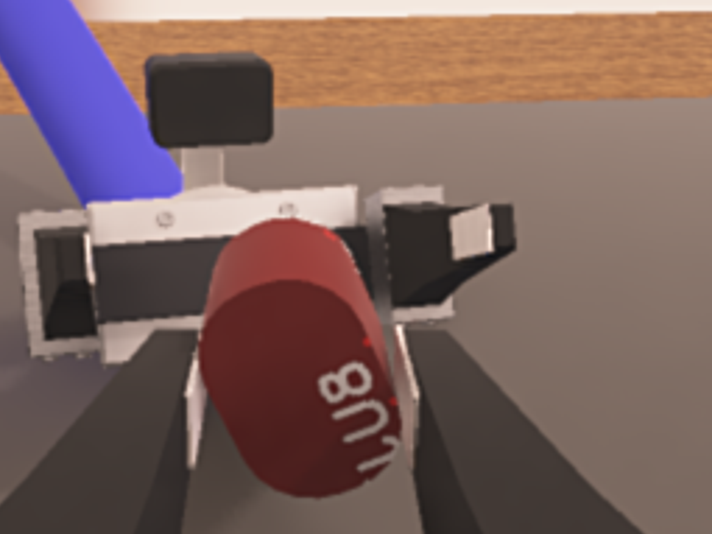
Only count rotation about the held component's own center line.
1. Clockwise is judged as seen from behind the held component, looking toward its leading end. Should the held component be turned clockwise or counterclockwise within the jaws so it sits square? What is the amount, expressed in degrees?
24° clockwise

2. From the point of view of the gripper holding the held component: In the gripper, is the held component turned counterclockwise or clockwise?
counterclockwise

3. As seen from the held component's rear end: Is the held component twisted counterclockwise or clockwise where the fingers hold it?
counterclockwise

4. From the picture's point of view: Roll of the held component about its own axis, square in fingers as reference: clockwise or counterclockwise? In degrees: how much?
24° counterclockwise
